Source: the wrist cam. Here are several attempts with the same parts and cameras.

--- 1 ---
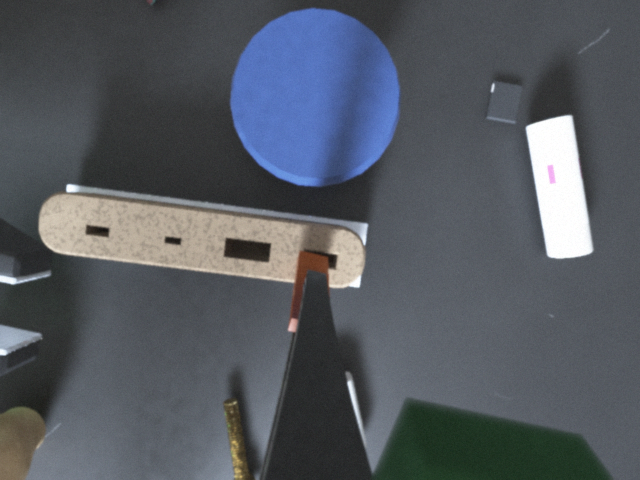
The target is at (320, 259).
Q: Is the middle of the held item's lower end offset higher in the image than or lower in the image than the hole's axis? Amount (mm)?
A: Higher, 1 mm
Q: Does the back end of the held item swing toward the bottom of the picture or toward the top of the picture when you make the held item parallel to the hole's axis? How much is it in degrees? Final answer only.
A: Up, 17.3°
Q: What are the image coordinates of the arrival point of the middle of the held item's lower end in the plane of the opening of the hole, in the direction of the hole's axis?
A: (312, 258)
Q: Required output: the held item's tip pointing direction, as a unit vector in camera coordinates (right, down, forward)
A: [0.00, -0.37, 0.93]

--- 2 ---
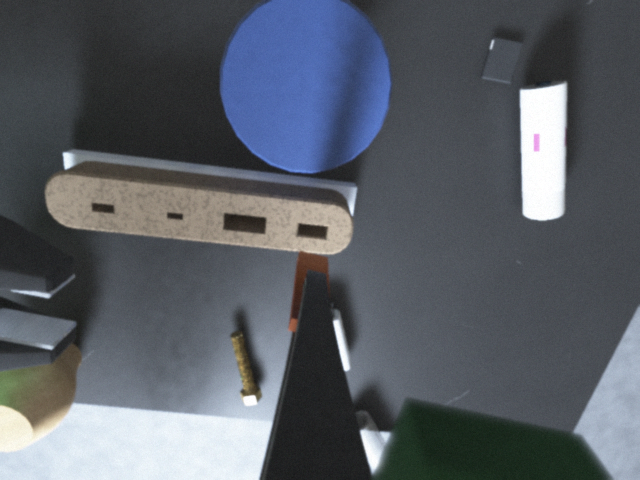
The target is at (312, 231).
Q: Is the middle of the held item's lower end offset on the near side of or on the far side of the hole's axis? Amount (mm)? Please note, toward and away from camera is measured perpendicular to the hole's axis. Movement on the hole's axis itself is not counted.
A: Far side, 5 mm
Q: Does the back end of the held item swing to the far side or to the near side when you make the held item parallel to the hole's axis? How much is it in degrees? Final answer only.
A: Far side, 0.7°
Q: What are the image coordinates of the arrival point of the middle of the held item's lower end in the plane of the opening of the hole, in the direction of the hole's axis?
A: (311, 239)
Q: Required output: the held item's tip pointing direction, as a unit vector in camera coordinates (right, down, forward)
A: [0.00, -0.37, 0.93]

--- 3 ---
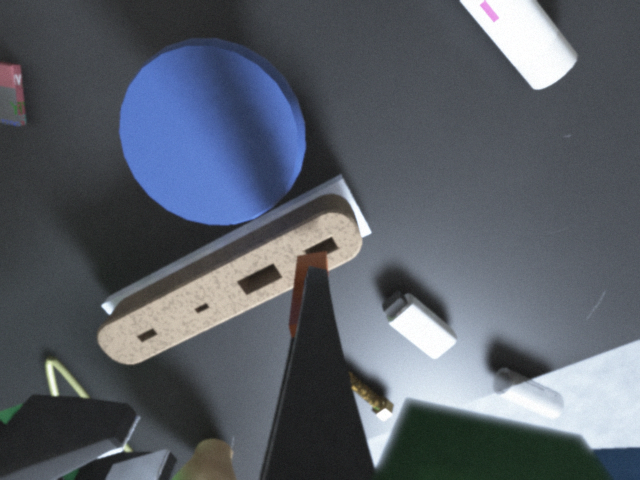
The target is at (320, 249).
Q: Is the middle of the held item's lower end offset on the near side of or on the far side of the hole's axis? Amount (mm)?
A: Far side, 1 mm
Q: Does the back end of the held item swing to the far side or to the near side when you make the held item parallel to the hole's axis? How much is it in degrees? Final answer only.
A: Far side, 1.9°
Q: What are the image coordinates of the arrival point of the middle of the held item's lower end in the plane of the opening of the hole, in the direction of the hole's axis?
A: (312, 250)
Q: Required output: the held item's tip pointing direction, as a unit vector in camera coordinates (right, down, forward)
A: [0.00, -0.37, 0.93]

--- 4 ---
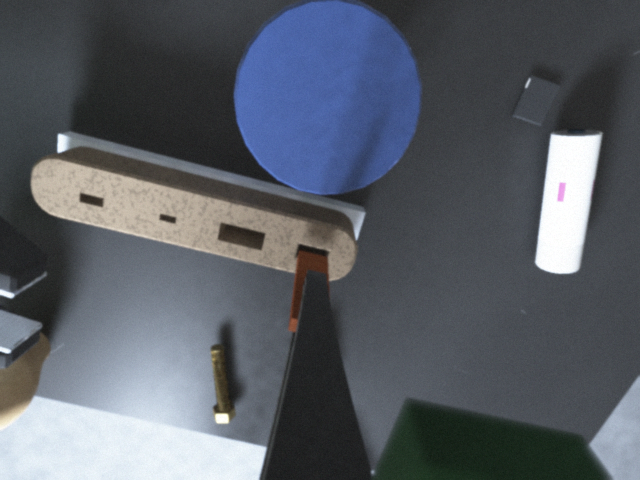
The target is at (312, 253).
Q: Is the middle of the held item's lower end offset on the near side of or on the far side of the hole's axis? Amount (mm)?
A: 0 mm
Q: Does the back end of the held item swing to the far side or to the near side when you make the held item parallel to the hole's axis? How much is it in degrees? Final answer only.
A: 0.0°
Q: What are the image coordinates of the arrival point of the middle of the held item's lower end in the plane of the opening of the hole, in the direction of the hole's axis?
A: (312, 253)
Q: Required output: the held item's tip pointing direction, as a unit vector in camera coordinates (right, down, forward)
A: [0.00, -0.37, 0.93]

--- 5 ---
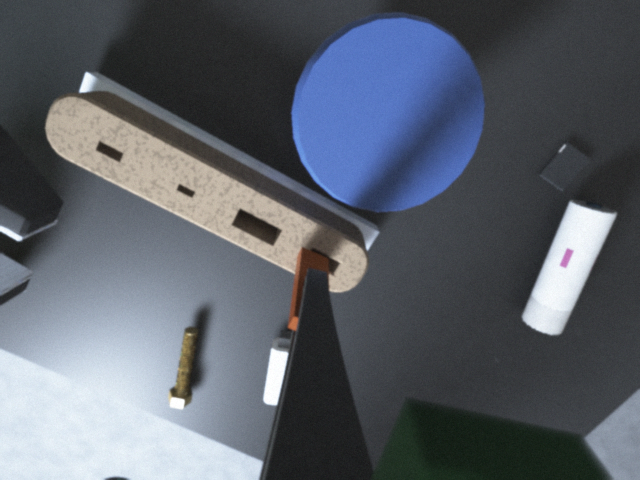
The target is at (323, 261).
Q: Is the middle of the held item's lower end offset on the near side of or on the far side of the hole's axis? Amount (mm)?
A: Near side, 2 mm
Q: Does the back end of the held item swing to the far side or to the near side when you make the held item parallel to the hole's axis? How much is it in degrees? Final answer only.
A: Near side, 0.9°
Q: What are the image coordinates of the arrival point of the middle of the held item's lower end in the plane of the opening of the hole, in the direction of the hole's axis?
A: (312, 256)
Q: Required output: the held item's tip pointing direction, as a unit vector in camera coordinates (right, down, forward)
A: [0.01, -0.39, 0.92]

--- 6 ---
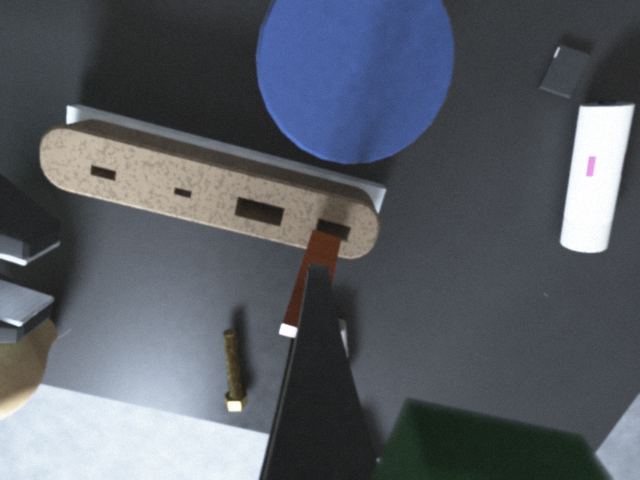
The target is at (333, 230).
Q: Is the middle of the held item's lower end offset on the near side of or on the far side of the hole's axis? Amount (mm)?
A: Far side, 2 mm
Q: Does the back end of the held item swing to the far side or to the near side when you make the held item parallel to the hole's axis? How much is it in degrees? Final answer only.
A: Near side, 13.0°
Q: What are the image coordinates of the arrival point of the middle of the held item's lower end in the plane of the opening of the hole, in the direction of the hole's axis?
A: (325, 235)
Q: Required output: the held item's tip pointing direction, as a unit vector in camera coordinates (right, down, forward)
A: [0.16, -0.57, 0.80]

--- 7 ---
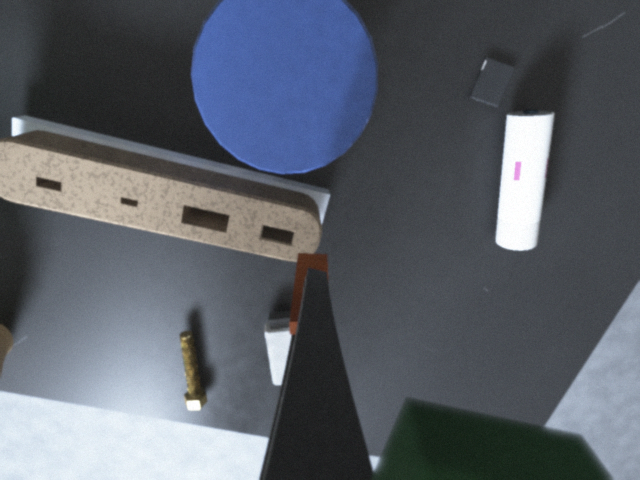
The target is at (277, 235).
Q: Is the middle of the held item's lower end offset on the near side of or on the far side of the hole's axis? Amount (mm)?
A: Far side, 7 mm
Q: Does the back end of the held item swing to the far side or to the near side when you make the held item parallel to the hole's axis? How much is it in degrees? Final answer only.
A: Far side, 0.7°
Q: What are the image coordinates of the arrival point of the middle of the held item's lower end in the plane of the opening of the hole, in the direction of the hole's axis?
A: (311, 248)
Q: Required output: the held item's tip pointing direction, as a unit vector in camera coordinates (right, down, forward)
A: [0.00, -0.37, 0.93]

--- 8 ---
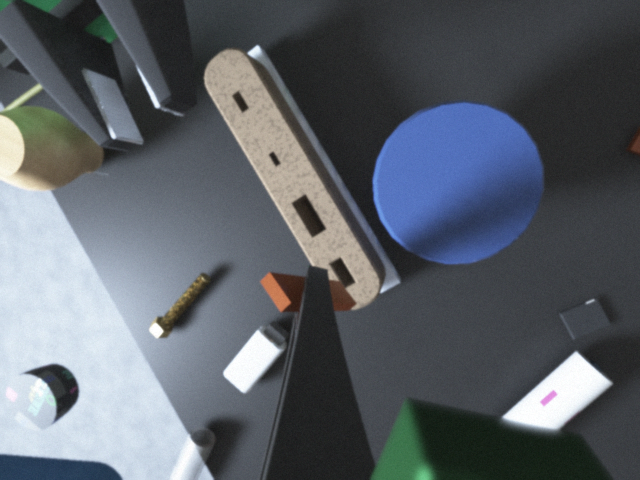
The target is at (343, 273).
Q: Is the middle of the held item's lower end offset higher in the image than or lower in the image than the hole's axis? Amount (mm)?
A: Lower, 5 mm
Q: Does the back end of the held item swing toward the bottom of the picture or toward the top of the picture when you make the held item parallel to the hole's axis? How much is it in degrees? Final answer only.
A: Down, 15.3°
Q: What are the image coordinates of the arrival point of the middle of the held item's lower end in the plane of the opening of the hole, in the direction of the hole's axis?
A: (352, 282)
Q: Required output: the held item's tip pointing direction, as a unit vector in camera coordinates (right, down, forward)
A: [0.46, 0.14, 0.88]
